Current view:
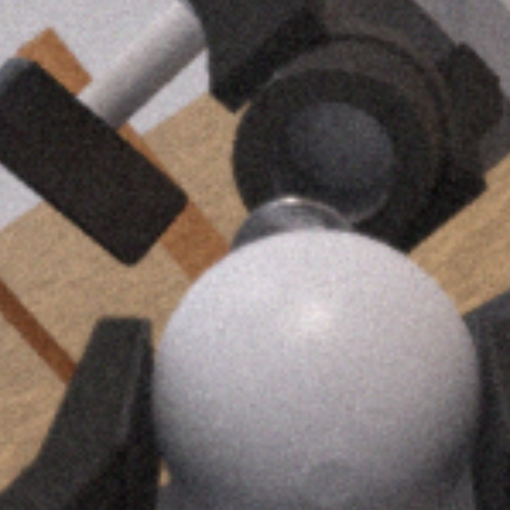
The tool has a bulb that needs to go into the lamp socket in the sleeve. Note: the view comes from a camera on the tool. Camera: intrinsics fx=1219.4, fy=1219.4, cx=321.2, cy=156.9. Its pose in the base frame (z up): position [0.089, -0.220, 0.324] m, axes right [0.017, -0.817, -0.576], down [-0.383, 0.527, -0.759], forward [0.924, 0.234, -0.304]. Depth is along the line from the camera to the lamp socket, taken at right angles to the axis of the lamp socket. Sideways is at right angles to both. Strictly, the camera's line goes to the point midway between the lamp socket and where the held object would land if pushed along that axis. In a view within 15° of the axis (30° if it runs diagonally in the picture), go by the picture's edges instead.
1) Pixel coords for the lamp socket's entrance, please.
[330, 165]
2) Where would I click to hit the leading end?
[293, 256]
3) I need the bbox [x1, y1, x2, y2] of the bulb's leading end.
[234, 200, 353, 310]
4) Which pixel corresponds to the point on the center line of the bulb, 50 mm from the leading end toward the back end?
[327, 464]
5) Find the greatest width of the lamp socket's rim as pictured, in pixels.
128 px
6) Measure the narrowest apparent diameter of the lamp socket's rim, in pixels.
121 px
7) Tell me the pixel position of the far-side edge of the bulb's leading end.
[270, 307]
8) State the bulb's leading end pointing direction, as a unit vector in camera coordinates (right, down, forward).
[-0.08, -0.30, 0.95]
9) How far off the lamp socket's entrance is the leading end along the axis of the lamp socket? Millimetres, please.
12.1 mm
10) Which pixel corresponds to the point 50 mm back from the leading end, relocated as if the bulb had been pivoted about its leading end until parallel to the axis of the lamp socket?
[204, 450]
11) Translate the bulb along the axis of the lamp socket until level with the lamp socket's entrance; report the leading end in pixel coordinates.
[307, 226]
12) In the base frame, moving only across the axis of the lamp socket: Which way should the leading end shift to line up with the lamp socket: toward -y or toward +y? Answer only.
-y
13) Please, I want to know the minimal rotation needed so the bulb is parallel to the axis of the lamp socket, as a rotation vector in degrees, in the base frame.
[-1, 8, -9]
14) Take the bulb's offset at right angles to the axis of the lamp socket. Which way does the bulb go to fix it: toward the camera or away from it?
Toward the camera, 9.4 mm.
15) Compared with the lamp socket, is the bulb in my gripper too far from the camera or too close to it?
It's too far from the camera.
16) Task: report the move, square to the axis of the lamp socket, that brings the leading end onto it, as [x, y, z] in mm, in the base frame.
[0.7, -7.7, 5.4]
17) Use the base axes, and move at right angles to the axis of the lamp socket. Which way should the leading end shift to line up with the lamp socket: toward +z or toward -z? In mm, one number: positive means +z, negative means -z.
+5.4
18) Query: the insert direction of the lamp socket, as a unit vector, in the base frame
[0.99, -0.03, -0.16]
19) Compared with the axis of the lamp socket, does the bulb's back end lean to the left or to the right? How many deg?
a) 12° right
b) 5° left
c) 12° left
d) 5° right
a
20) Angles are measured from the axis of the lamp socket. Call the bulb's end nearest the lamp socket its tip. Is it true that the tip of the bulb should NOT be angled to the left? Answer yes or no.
yes
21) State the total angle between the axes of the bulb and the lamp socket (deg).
13°
